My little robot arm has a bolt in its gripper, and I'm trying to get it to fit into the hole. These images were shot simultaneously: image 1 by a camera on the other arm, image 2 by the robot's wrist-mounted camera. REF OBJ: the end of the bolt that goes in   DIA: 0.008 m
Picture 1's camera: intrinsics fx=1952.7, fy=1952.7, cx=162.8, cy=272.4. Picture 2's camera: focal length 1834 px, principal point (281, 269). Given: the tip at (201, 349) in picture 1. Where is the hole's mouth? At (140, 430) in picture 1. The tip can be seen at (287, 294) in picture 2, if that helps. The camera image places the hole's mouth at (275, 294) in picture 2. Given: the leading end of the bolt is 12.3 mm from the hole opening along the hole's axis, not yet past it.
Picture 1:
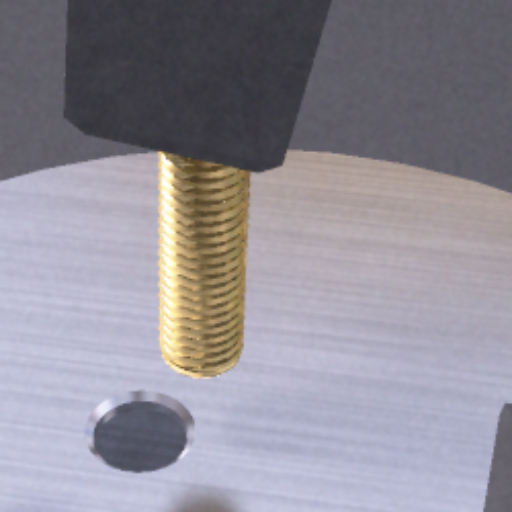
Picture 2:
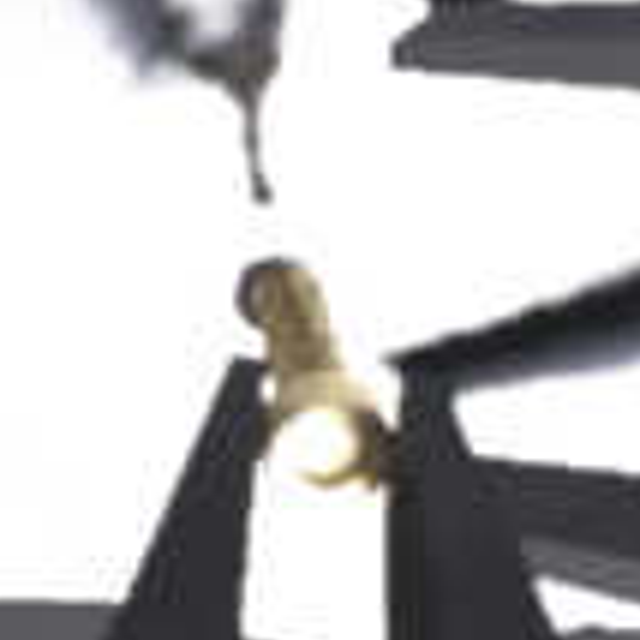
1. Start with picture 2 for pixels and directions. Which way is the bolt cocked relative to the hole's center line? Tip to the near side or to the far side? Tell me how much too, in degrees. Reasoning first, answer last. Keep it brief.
If it were straight, the bolt would be seen about 27° from end-on
It's seen about 26° from end-on
Its back end leans 27 - 26 = 1° to the near side, so its tip points to the far side
Answer: 1 degree to the far side

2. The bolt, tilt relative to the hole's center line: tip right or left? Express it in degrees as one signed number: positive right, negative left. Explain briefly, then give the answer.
Tip at (287, 294)
30 mm back along its center line: (321, 427)
If it were straight, that would be at (313, 436)
The difference has a component of 9.9 px right
At about 10.52 px/mm, that's 9.9 / 10.52 = 0.9 mm
Its back end leans asin(0.9 / 30) = 2° that way, so its tip points left
Answer: -2

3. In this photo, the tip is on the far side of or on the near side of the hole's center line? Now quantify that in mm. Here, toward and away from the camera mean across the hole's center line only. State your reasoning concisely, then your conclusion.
Picture 2: tip at (287, 294), hole at (275, 294)
Picture 1: tip at (201, 349), hole at (140, 430)
Let g be the gap along the axis, d the offset away from picture 2's camera, and s the offset to the right in picture 2
s ≈ 1.4 mm
In picture 2 it looks 0.2 mm out along the axis: 0.46 g + 0.89 d - 0.01 s = 0.2
In picture 1 it looks 7.3 mm out along the axis: 0.67 g - 0.01 d - 0.74 s = 7.3
Solving: g = 12.4 mm, d = -6.1 mm
Answer: 6.1 mm to the near side

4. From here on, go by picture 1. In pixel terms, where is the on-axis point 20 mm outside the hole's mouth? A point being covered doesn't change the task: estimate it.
(132, 283)

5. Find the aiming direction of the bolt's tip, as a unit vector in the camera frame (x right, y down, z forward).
[0.00, 0.71, 0.70]

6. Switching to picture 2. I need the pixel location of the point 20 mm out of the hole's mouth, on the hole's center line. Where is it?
(289, 378)

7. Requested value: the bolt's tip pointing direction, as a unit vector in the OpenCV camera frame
[-0.11, -0.41, 0.91]

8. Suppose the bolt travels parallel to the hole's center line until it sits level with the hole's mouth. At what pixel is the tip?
(278, 246)

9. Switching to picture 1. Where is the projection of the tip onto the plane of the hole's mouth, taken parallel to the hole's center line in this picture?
(202, 436)
